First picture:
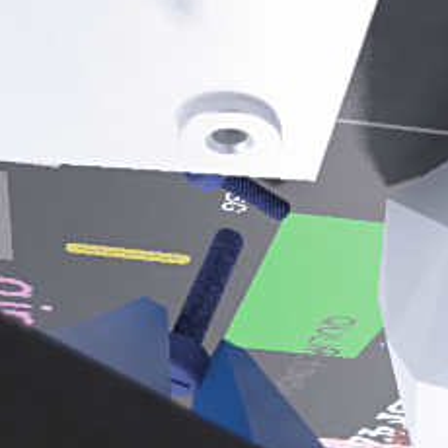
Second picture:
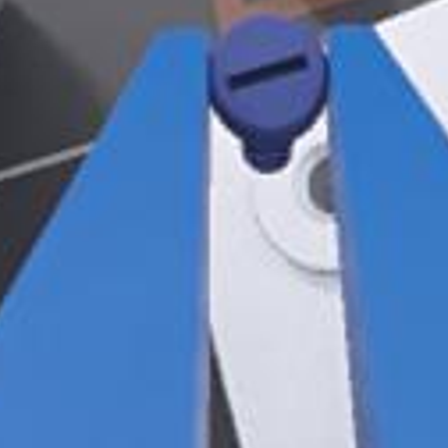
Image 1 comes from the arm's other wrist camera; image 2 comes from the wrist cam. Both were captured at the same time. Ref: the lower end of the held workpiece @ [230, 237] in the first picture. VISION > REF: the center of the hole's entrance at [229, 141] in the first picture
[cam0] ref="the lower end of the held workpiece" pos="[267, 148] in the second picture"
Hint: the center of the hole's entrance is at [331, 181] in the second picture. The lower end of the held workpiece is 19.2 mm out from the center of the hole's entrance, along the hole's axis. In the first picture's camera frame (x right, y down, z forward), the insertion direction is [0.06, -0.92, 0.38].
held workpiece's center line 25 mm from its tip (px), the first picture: [175, 362]
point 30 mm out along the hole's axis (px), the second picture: [223, 88]
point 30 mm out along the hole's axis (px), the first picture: [223, 304]
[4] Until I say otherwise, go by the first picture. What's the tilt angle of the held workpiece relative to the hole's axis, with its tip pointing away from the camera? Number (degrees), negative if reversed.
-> +12
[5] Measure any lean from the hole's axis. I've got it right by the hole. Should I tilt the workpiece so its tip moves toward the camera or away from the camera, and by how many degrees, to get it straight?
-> Tip toward the camera, 12°
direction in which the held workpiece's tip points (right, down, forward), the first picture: [0.36, -0.77, 0.52]
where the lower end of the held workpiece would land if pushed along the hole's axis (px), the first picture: [234, 134]
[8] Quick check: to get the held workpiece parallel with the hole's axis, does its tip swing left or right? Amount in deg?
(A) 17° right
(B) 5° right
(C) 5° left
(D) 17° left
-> D
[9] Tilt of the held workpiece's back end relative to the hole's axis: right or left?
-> left
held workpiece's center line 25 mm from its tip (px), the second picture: [268, 81]
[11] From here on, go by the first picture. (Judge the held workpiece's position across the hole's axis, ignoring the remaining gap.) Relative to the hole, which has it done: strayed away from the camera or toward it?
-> toward
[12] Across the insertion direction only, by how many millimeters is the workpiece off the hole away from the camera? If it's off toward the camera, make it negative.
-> -2.1 mm
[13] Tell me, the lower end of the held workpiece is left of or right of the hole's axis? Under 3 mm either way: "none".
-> none
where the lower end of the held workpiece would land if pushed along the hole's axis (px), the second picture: [333, 202]
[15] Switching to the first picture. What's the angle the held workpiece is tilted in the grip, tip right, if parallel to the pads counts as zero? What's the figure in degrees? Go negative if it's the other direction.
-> 0
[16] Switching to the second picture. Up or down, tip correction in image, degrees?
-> Down 6°
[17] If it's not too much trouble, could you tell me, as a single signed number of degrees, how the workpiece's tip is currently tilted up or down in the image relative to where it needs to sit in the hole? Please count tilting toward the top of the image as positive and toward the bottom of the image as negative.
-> +6°
